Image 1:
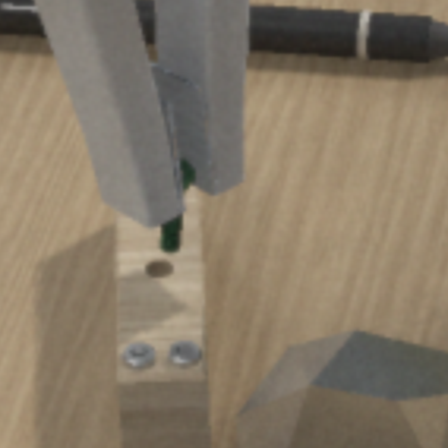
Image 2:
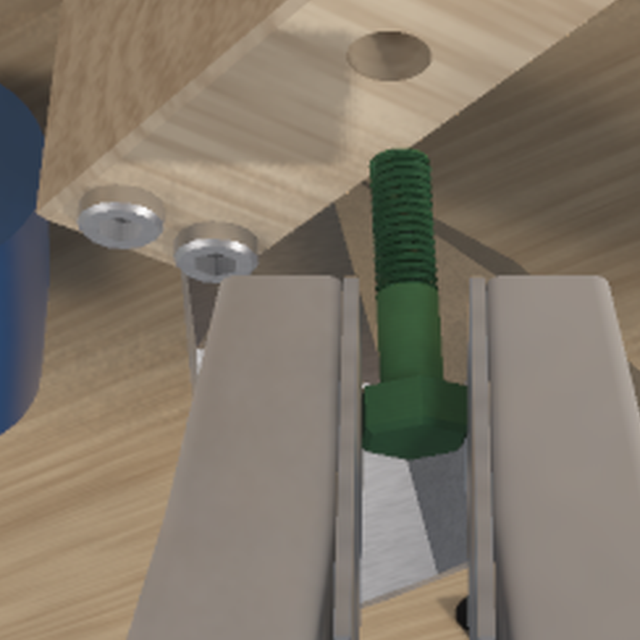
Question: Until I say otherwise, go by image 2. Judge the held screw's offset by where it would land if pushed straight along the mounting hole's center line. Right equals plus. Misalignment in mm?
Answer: 0.7 mm

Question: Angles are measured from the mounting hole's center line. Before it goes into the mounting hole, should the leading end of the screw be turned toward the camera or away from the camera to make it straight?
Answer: away

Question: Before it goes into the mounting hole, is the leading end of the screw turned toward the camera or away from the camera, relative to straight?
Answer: toward

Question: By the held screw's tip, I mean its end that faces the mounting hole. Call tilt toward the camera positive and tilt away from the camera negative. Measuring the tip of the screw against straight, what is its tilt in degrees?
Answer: +6°

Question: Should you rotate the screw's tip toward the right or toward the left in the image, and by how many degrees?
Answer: Toward the right, 3°

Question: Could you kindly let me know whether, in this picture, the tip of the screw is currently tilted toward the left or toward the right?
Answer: The tip is tilted toward the left.

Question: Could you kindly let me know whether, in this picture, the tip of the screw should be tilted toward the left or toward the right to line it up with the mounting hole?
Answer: The tip should be tilted toward the right.

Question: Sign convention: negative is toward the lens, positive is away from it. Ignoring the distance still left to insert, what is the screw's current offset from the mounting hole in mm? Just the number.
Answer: 2.7

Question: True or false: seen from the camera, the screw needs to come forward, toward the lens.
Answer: True
